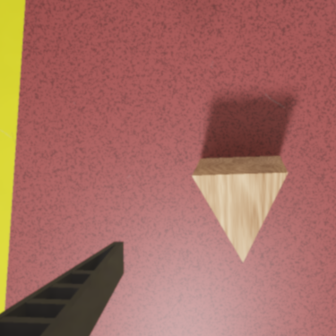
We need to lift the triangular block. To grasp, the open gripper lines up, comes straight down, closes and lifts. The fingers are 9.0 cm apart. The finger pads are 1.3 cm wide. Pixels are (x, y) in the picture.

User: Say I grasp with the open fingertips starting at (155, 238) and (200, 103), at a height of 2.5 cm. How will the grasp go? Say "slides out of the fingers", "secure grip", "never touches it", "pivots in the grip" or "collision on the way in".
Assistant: never touches it
